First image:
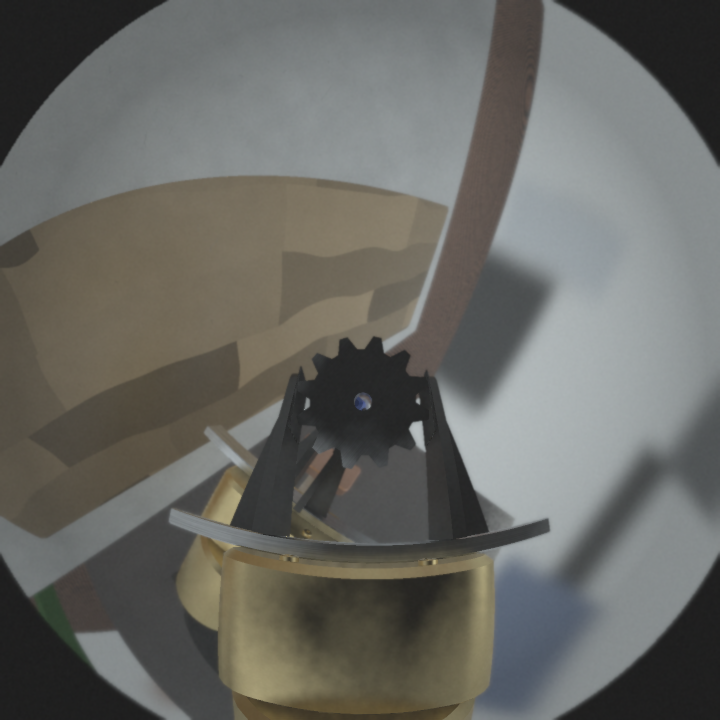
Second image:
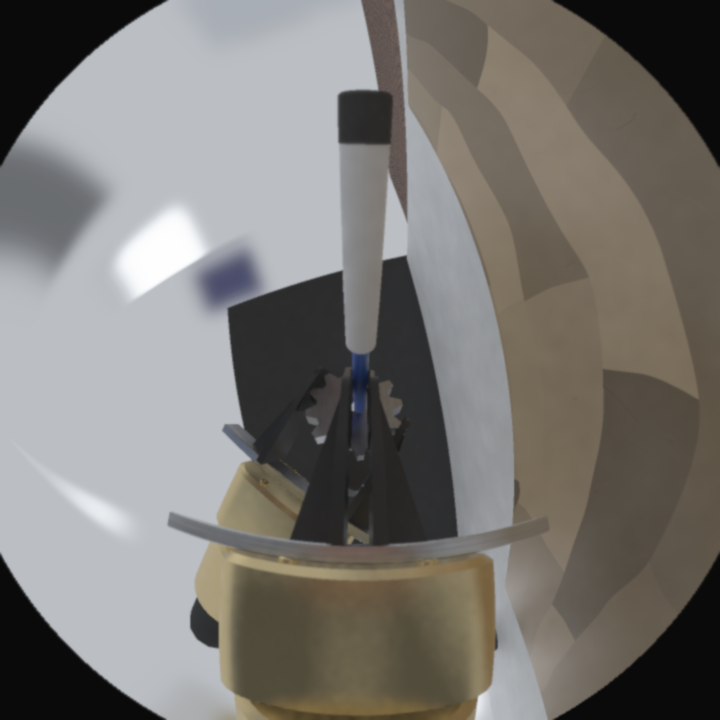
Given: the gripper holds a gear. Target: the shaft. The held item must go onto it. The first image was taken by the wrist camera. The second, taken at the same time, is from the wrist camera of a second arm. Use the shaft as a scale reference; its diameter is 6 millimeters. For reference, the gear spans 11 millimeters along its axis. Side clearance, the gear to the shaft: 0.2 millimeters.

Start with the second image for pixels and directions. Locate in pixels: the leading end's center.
(354, 408)
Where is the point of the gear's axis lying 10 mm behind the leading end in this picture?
(354, 415)
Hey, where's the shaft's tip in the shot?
(359, 408)
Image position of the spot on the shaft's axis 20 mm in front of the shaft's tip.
(359, 424)
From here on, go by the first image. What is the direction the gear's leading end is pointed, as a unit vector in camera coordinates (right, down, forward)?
[0.01, 0.22, 0.97]
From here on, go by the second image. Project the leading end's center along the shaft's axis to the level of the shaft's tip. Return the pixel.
(354, 405)
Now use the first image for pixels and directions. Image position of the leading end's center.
(362, 403)
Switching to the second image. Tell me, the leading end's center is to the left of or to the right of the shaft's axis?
left
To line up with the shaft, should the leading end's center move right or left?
right
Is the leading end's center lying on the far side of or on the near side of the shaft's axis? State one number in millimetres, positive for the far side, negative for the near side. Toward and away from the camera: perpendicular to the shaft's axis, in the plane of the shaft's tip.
+1.7
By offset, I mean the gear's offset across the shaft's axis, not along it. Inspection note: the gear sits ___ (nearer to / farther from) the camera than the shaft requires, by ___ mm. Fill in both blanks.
Farther from, 1.7 mm
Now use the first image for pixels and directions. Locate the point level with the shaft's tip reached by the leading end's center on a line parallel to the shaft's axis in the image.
(363, 403)
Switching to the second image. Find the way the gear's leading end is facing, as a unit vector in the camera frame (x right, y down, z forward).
[0.03, -0.57, -0.82]
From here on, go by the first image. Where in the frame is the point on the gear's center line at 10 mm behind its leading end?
(362, 401)
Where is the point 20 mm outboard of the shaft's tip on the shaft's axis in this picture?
(351, 400)
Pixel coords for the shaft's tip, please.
(355, 402)
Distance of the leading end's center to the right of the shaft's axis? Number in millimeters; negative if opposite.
+3.2
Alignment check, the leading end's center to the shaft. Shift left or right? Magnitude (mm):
3.2 mm left
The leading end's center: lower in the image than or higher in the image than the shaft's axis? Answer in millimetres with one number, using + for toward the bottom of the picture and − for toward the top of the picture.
+0.2
